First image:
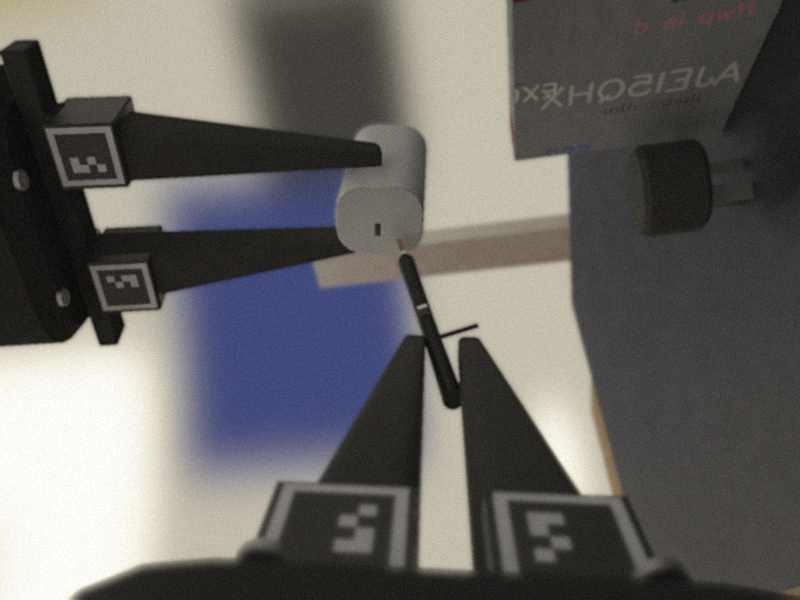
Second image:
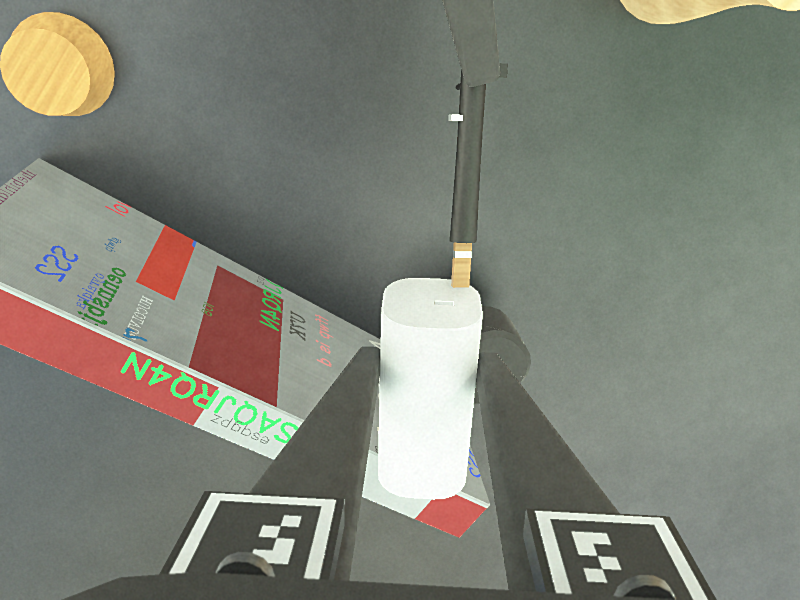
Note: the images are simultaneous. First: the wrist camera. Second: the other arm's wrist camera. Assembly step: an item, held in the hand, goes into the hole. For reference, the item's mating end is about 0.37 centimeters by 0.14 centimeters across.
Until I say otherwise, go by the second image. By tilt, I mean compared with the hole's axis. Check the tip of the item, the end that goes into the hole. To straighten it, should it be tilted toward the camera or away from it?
Away from it

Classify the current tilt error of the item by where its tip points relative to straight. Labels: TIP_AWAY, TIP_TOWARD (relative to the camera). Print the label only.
TIP_TOWARD

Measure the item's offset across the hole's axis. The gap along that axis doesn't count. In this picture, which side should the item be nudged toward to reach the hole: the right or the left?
It should be nudged toward the left.

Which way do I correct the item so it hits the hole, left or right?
left

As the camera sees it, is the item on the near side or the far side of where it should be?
the far side

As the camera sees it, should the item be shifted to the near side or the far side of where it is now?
the near side

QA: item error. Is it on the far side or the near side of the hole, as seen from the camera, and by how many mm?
Far side, 6 mm
